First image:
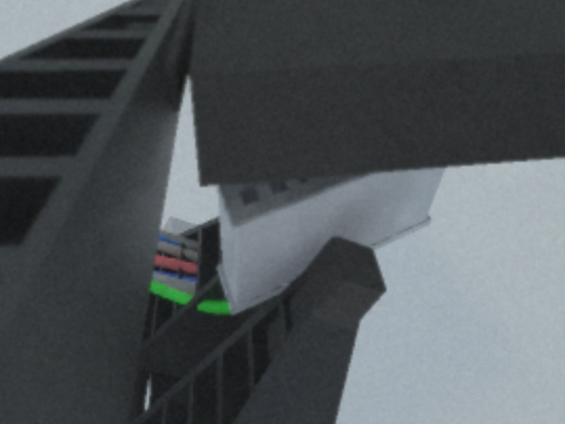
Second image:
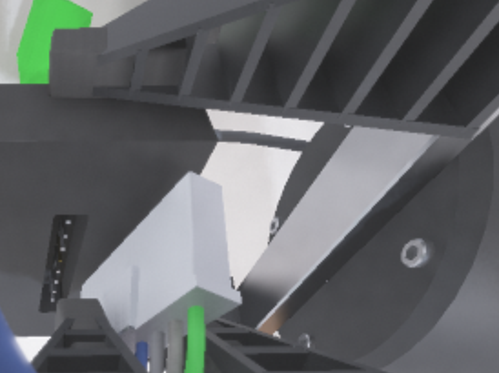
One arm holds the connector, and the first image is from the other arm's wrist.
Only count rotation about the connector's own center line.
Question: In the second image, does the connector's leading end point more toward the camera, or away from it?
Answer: away
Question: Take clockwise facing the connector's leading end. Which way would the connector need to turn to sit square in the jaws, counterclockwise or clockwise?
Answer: clockwise
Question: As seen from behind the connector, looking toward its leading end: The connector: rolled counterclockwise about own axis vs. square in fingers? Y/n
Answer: no
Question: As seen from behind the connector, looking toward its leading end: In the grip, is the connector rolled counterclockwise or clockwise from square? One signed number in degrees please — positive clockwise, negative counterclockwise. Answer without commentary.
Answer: 18
